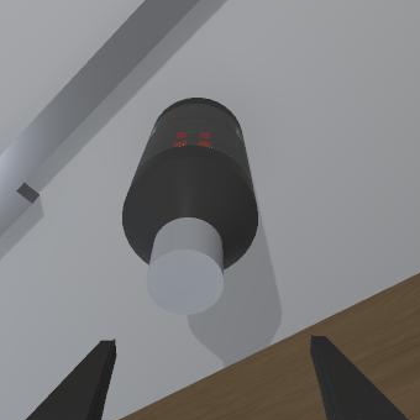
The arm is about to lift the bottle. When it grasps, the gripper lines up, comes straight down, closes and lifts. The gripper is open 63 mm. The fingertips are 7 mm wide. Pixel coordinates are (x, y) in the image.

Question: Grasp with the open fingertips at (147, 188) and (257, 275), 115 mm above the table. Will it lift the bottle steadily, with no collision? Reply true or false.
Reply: true
